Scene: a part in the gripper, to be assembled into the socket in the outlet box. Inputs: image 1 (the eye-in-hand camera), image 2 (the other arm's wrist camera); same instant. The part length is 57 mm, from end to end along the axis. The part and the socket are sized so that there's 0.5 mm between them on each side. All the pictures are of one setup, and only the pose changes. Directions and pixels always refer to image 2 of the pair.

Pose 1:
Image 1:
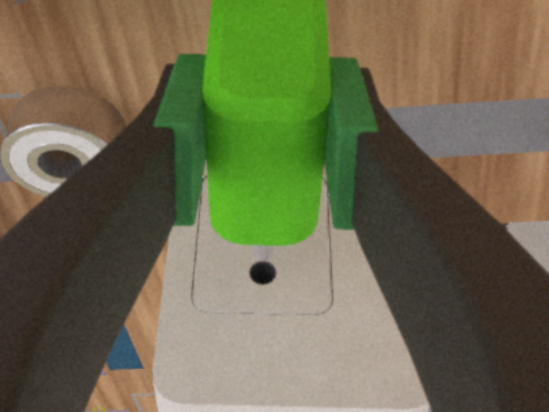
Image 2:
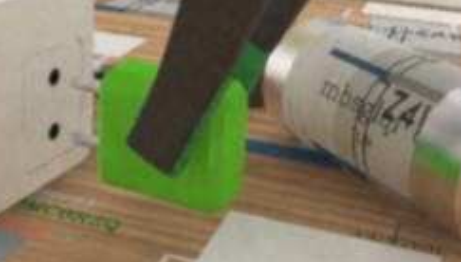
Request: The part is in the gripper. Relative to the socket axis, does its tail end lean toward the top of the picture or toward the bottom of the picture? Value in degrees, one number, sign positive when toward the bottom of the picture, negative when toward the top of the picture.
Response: 0

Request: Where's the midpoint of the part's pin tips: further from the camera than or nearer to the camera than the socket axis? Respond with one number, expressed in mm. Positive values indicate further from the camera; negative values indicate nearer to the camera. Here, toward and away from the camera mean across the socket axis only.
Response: 0

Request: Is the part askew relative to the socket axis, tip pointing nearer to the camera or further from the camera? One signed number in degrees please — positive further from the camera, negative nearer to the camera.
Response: 0

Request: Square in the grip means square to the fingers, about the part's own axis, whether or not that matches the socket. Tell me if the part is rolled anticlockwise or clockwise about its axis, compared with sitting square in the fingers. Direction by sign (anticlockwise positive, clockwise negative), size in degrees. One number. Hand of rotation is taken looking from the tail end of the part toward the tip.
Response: 0
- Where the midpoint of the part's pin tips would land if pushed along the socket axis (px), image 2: (54, 104)
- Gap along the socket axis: 8 mm

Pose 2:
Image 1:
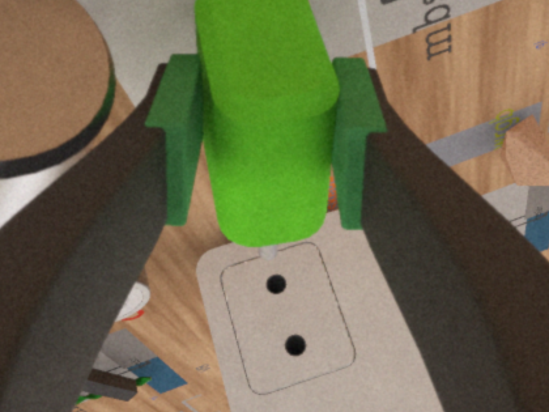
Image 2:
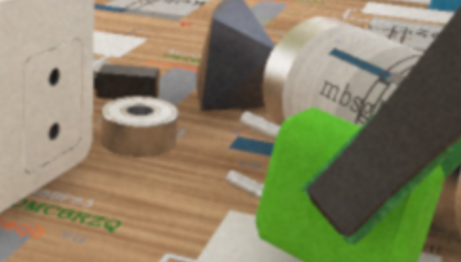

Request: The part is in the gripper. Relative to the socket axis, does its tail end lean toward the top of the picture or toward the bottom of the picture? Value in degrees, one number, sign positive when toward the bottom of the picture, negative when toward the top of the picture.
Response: 11

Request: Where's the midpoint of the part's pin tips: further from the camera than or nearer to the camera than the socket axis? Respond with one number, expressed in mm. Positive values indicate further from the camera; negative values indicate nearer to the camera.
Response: 2

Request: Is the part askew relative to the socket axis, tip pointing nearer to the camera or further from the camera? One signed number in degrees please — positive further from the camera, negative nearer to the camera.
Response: 4

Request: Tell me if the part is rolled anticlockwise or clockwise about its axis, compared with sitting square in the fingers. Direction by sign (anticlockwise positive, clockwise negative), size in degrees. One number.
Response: 12
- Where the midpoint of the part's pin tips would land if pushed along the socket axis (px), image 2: (57, 103)
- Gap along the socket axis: 65 mm

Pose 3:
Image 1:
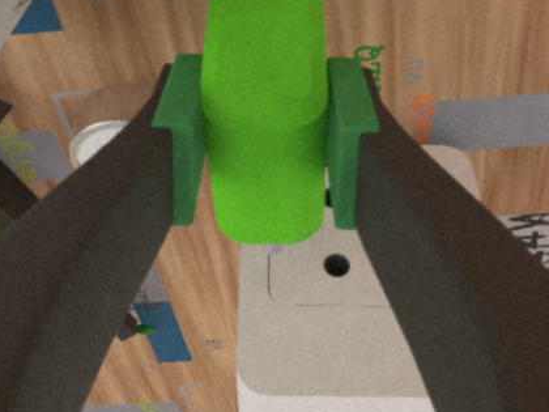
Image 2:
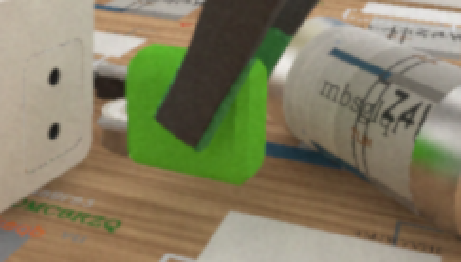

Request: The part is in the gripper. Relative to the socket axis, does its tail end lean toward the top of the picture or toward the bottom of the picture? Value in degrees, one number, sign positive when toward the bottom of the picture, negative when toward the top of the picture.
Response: -3

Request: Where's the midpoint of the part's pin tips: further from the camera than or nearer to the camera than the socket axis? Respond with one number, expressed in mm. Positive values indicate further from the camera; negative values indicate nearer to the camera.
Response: 13

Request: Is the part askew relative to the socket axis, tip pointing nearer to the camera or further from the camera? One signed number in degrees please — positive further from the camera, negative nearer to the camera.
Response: -1

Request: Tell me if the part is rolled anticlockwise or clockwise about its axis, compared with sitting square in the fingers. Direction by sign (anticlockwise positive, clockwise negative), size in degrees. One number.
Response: 0
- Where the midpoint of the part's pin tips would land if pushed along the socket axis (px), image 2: (80, 90)
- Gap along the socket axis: 8 mm

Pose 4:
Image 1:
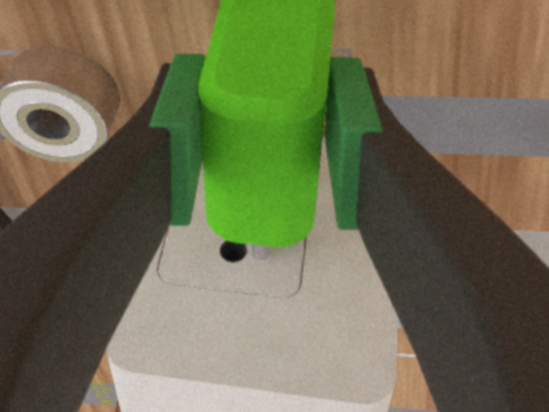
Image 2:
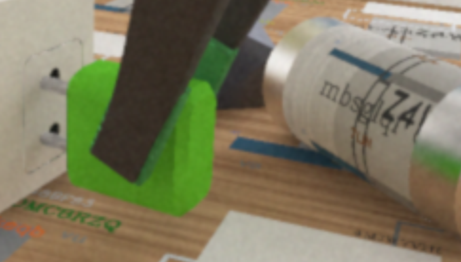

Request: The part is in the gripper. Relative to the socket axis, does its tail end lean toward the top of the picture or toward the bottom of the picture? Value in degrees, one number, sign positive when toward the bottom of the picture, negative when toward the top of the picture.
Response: 0

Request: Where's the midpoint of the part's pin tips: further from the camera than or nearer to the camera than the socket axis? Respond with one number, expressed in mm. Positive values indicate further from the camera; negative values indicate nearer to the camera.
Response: -5

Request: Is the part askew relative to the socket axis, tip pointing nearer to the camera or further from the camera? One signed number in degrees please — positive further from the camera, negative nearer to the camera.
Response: 0

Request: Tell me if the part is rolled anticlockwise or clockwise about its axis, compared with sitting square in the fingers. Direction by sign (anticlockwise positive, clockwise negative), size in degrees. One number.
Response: -6
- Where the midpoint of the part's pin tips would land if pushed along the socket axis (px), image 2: (42, 110)
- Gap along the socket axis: 0 mm
